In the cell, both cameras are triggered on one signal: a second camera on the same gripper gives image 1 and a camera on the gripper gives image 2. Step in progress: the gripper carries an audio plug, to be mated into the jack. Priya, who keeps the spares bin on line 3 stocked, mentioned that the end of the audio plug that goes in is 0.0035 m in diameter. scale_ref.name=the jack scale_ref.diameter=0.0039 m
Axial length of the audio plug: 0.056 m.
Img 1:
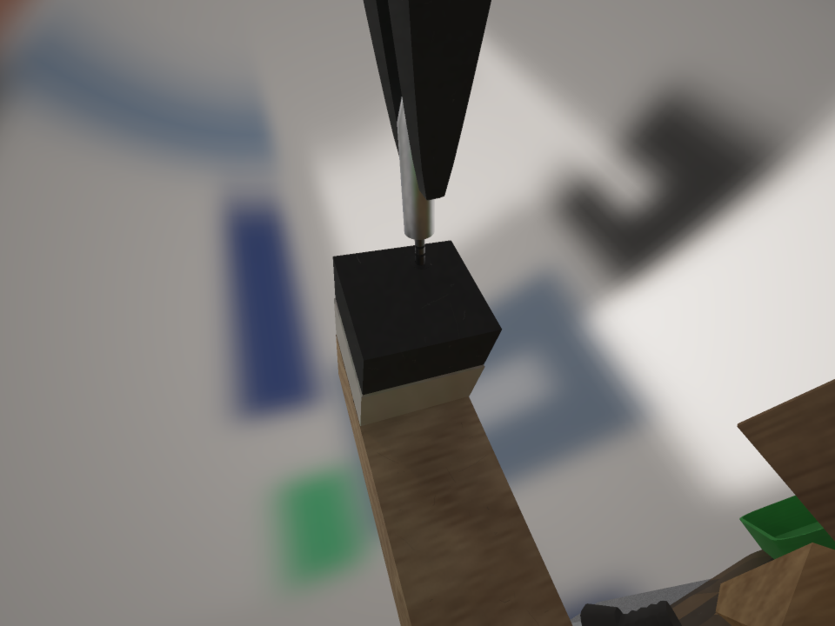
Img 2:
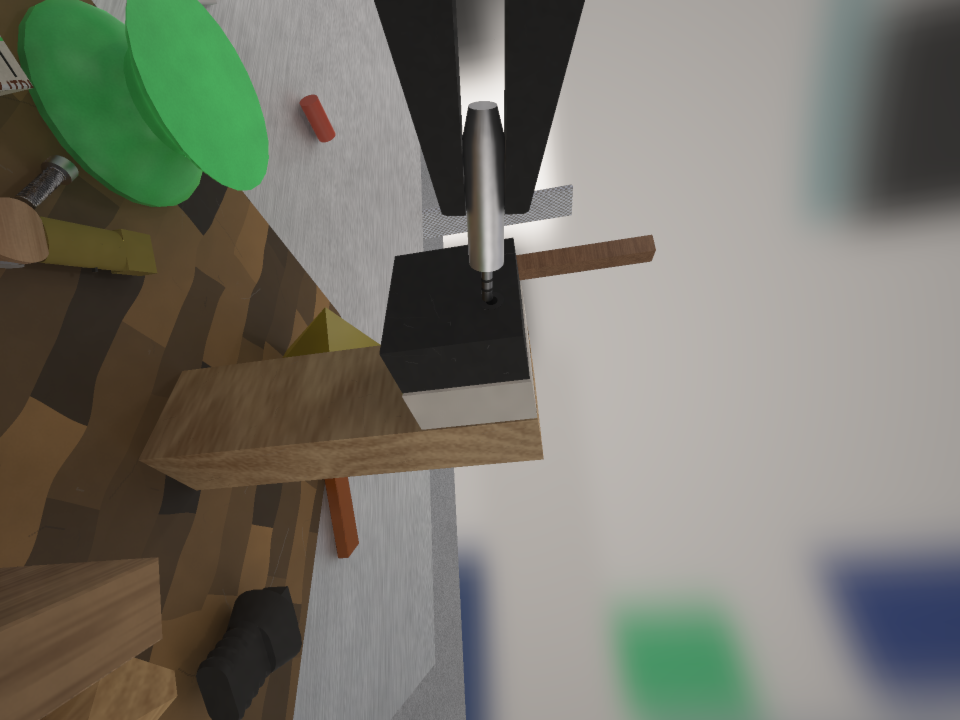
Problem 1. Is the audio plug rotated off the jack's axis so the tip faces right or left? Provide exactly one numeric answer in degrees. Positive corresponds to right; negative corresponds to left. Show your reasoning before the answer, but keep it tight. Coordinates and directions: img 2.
Tip at [487, 299]
50 mm back along its center line: [483, 133]
If it were straight, that would be at [452, 147]
The difference has a component of 34.1 px right
At about 4.26 px/mm, that's 34.1 / 4.26 = 8.0 mm
Its back end leans asin(8.0 / 50) = 9° that way, so its tip points left
=> -9

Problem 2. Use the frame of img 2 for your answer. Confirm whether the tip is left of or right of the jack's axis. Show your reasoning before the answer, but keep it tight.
Tip at [487, 299], jack at [491, 300]
Gap along the axis ≈ 0.4 mm
Pushed straight in, it lands at [487, 300]
Its miss has a component of 3.9 px left
Scale that way ≈ 3.11 px/mm
Offset = 3.9 / 3.11 = 1.3 mm
=> Left

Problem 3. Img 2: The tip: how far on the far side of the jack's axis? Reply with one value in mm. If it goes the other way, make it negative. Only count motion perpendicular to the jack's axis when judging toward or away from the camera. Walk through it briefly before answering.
Img 2: tip at [487, 299], jack at [491, 300]
Img 1: tip at [420, 263], jack at [420, 261]
Let g be the gap along the axis, d the offset away from img 2's camera, and s the offset to the right in img 2
s ≈ -1.3 mm
In img 2 it looks 0.7 mm out along the axis: 0.71 g + 0.7 d = 0.7
In img 1 it looks -0.7 mm out along the axis: 0.73 g - 0.39 d + 0.57 s = -0.7
Solving: g = 0.4 mm, d = 0.6 mm
=> 0.6

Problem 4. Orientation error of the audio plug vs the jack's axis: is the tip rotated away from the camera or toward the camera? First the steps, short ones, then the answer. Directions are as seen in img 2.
If it were straight, the audio plug would be seen about 46° from end-on
It's seen about 52° from end-on
Its back end leans 52 - 46 = 6° away from the camera, so its tip points toward the camera
=> Toward
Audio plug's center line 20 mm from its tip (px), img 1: [418, 215]
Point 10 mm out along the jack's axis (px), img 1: [424, 240]
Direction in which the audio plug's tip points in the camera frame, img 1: [0.03, 0.70, 0.72]
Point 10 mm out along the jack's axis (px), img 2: [486, 277]
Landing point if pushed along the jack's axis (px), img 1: [420, 264]

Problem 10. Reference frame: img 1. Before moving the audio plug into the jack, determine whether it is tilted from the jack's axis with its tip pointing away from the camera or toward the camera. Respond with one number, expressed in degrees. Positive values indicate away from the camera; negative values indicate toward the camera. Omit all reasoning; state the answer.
-4

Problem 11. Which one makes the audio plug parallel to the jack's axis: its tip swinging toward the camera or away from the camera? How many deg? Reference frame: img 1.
4 degrees away
